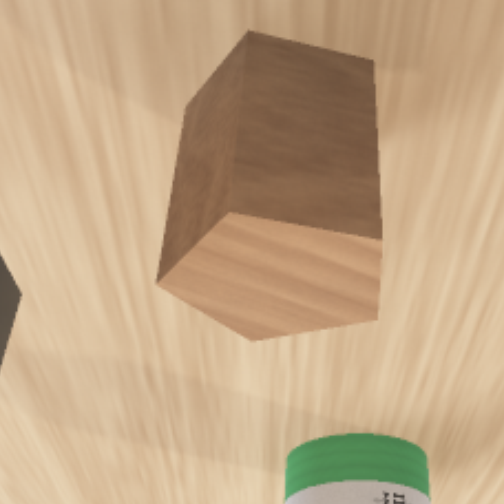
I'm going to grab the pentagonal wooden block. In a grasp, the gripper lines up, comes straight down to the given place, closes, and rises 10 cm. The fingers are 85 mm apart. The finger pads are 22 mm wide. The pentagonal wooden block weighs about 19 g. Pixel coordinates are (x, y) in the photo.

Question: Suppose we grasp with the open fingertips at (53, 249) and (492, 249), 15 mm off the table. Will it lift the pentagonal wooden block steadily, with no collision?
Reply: No.
